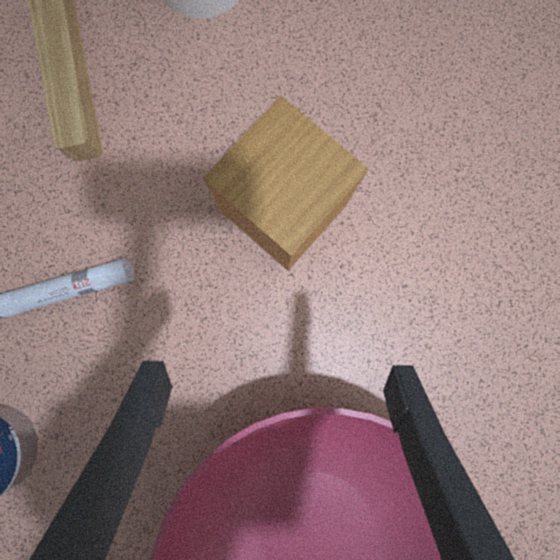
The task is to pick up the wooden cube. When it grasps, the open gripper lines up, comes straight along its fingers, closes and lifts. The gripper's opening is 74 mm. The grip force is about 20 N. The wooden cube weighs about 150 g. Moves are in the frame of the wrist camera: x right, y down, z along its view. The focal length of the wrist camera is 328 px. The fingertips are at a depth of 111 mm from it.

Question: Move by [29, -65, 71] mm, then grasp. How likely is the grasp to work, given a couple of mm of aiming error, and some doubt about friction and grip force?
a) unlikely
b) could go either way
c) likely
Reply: a

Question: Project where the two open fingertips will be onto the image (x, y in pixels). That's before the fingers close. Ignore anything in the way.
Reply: [263, 220] and [396, 223]

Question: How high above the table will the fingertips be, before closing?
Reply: 53 mm

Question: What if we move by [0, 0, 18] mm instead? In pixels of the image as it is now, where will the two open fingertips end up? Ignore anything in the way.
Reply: [184, 361] and [372, 364]

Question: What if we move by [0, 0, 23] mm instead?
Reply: [187, 357] and [368, 361]

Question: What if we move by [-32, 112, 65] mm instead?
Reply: [149, 548] and [287, 550]
